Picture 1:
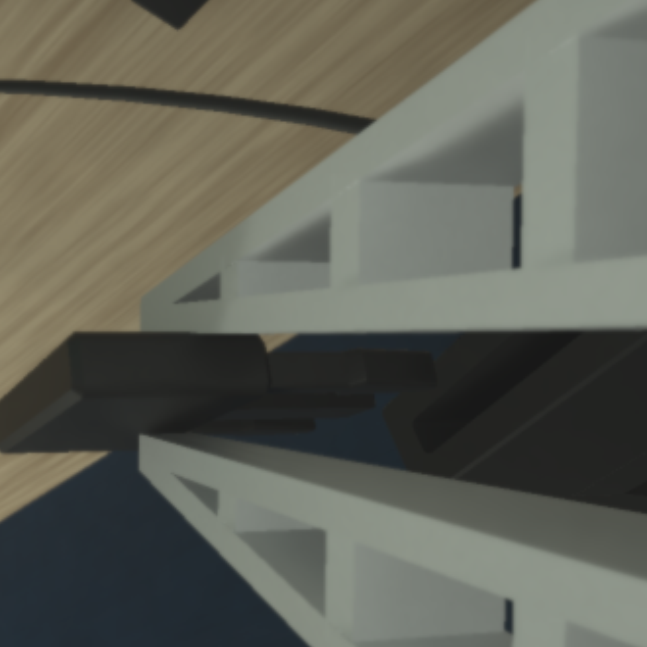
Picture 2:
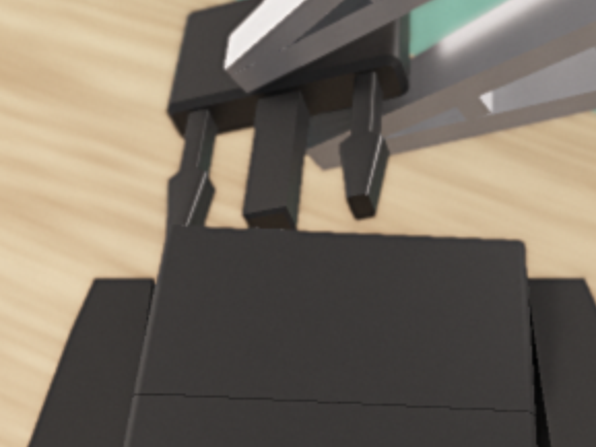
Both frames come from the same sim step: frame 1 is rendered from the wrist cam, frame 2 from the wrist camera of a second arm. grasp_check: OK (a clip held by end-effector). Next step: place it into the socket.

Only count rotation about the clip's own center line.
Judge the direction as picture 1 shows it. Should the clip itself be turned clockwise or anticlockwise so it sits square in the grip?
clockwise
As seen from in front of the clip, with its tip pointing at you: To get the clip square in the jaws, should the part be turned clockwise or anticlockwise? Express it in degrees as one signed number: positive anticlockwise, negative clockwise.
18
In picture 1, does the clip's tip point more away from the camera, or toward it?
away
